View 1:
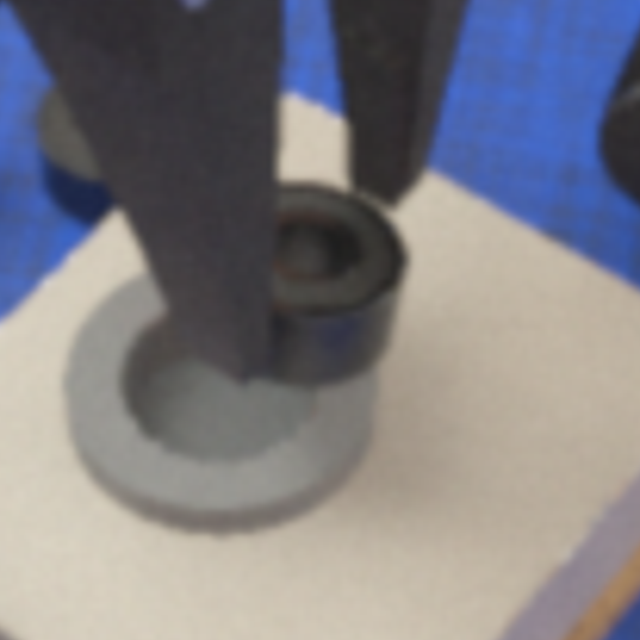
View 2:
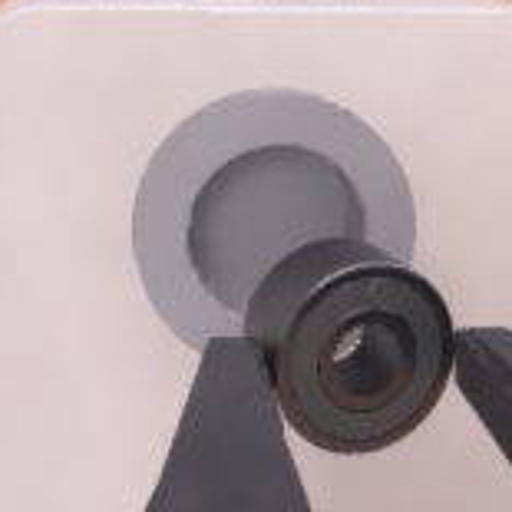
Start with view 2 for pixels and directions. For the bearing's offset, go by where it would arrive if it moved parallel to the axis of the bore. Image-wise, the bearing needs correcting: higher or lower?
Higher
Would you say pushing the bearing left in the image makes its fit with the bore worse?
No
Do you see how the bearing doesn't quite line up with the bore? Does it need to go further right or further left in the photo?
It needs to go further left.
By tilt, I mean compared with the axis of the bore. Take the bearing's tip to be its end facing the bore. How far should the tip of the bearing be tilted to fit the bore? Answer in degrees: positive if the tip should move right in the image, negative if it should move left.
+11°
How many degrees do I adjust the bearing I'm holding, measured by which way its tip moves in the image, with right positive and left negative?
11°
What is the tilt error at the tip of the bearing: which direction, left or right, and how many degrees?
Left, 11°
